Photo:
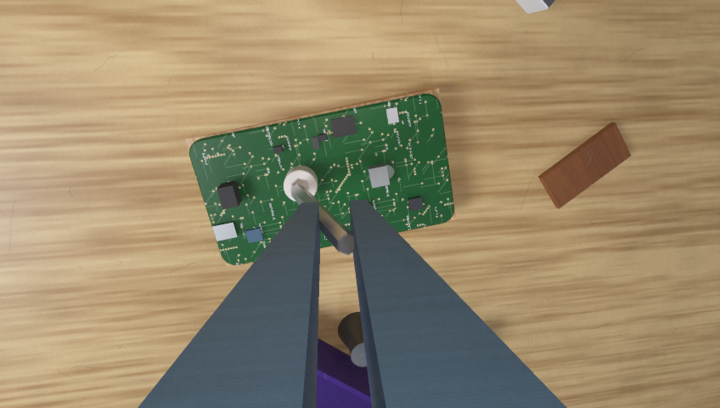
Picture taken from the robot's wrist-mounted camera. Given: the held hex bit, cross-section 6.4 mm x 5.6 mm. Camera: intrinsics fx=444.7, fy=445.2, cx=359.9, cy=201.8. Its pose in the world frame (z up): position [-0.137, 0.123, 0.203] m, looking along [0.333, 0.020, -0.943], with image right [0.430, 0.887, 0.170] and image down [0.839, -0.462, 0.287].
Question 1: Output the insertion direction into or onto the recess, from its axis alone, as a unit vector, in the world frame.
[0.03, 0.10, -0.99]

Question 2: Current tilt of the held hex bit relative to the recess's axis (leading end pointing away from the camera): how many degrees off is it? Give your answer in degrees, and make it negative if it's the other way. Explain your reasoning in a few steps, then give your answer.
Leading end at (297, 190)
50 mm back along its center line: (327, 222)
If it were straight, that would be at (287, 236)
The difference has a component of 19.2 px towards the camera
At about 2.96 px/mm, that's 19.2 / 2.96 = 6.5 mm
Its rear end leans asin(6.5 / 50) = 7° that way, so its leading end points away from the camera
Answer: 7

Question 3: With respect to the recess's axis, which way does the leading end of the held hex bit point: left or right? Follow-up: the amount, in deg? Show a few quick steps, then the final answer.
Leading end at (297, 190)
50 mm back along its center line: (327, 222)
If it were straight, that would be at (287, 236)
The difference has a component of 36.2 px right
At about 3.19 px/mm, that's 36.2 / 3.19 = 11.3 mm
Its rear end leans asin(11.3 / 50) = 13° that way, so its leading end points left
Answer: 13 degrees left

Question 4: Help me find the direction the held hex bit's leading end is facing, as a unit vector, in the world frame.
[-0.02, -0.16, -0.99]

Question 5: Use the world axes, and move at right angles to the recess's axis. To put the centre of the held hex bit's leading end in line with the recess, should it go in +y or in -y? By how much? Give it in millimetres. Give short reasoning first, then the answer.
Move right ≈ 0.9 mm, along [0.64, 0.77, 0.09]
Move away from the camera ≈ -1.0 mm, along [0.77, -0.64, -0.04]
y: 0.9 × 0.77 + -1.0 × -0.64 = 1.3 mm
Answer: 1.3 mm +y

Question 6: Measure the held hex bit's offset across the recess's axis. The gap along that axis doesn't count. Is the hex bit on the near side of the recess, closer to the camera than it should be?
No

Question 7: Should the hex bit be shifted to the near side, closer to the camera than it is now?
Yes

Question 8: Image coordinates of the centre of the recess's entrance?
(300, 186)

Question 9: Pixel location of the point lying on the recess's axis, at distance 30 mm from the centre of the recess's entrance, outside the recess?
(295, 209)

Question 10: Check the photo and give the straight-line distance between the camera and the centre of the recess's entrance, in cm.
19.2 cm

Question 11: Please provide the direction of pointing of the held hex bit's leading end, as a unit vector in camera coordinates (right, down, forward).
[-0.32, -0.22, 0.92]

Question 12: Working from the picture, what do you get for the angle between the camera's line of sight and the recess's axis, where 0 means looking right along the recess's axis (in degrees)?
16

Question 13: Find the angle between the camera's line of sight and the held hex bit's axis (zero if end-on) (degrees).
16

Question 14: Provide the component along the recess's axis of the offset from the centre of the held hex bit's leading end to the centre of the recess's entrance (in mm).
3.7

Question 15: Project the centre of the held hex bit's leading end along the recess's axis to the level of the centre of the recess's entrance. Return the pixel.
(297, 188)
